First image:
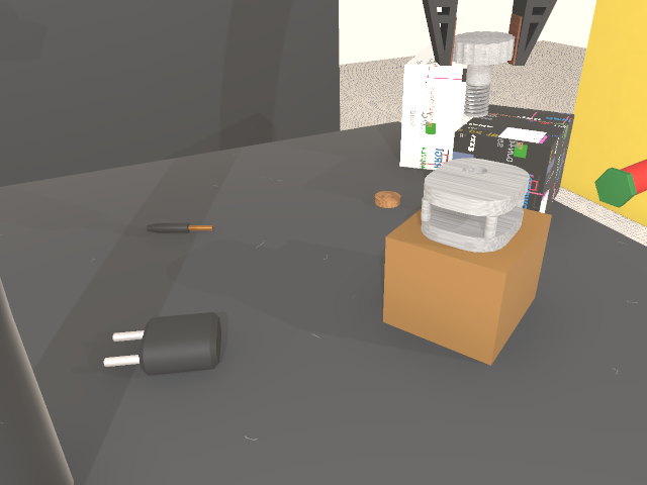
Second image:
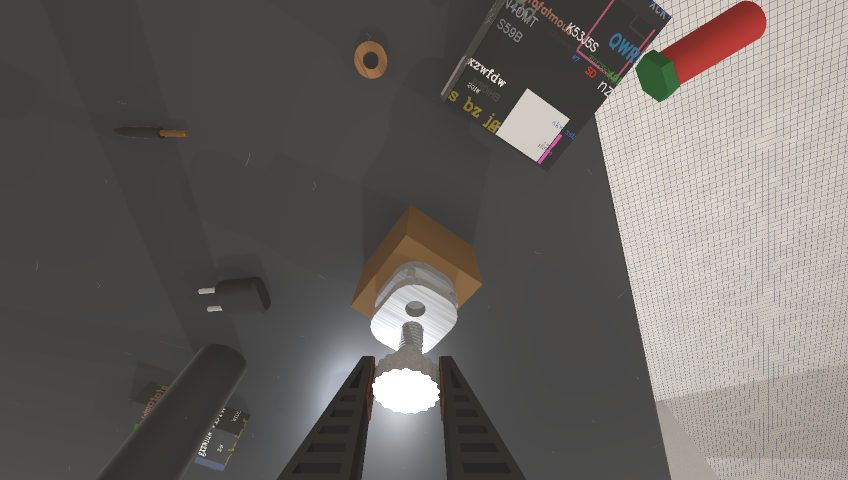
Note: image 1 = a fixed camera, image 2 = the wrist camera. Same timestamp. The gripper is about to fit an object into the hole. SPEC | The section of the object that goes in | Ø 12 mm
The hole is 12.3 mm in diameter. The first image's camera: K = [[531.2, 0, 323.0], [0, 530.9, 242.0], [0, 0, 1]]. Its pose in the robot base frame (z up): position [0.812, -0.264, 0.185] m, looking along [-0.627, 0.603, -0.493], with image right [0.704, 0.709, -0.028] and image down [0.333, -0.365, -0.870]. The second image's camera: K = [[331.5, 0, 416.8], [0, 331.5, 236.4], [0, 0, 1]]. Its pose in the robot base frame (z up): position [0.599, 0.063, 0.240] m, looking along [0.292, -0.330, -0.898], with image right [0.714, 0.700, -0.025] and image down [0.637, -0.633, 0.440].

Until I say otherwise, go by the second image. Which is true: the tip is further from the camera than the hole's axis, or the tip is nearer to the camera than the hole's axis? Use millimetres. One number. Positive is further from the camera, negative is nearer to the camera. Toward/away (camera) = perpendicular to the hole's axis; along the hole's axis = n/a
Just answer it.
-8.2
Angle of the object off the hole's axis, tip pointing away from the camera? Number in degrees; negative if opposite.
-3
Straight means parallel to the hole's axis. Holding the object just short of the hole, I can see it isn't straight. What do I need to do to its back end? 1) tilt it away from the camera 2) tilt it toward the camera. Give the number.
2
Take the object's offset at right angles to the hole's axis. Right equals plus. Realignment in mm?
0.9 mm
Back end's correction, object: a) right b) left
a
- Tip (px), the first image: [475, 113]
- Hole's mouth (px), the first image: [474, 170]
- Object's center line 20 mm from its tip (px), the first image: [479, 73]
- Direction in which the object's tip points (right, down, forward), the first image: [0.07, 0.85, 0.53]
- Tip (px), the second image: [412, 329]
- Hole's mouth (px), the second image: [415, 309]
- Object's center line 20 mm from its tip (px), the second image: [409, 360]
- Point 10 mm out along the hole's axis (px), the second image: [414, 320]
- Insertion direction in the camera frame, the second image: [0.03, -0.44, 0.90]
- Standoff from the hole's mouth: 26.8 mm
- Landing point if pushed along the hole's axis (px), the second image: [414, 297]
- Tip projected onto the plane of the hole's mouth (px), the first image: [470, 164]
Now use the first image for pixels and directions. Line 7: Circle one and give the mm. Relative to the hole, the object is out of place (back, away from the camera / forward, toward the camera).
Back, away from the camera, 7.8 mm
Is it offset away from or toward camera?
Away
